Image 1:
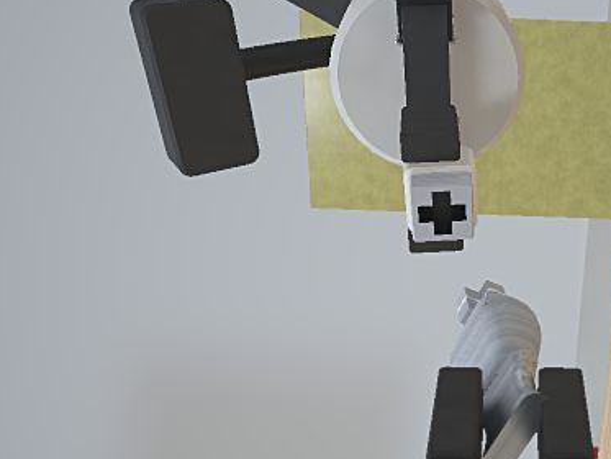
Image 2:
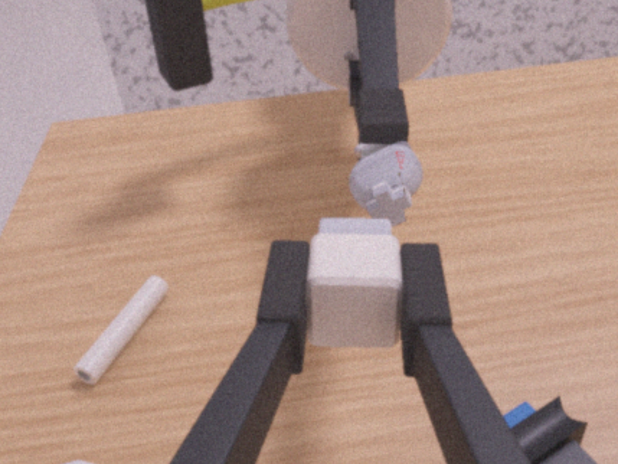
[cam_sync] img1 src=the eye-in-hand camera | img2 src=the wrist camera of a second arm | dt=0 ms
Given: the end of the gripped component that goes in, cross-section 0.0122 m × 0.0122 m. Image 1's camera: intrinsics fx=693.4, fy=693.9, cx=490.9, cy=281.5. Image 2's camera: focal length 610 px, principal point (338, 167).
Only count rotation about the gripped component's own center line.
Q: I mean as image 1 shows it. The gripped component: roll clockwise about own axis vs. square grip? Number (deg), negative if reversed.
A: 28.9
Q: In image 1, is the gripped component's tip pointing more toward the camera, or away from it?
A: Away
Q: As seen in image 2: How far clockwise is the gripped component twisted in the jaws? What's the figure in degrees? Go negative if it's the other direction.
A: -28.9
